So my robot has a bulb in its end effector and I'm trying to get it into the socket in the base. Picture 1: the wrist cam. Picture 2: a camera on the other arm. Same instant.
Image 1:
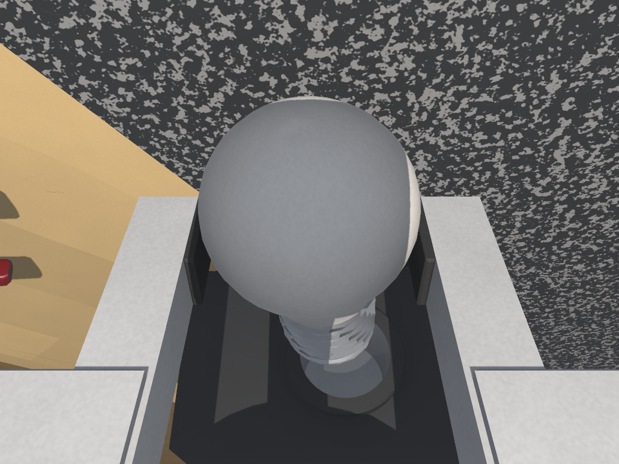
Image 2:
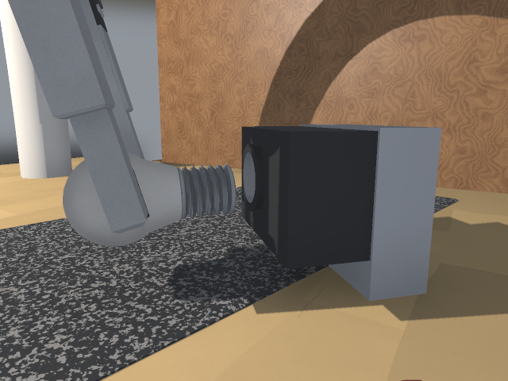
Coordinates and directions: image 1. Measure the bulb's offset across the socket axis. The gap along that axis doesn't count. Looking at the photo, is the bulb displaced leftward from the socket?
Yes
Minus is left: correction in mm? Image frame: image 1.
4.7 mm
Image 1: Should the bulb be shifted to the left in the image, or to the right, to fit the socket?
It should be shifted to the right.
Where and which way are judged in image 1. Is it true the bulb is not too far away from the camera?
No
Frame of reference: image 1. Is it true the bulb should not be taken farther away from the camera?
Yes
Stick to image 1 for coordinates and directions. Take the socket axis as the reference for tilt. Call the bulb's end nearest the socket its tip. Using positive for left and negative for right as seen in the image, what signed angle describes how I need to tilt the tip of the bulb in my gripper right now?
4°
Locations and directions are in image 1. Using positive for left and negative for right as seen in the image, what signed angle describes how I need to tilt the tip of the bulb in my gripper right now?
4°
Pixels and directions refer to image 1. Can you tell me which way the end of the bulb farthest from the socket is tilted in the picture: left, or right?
Left
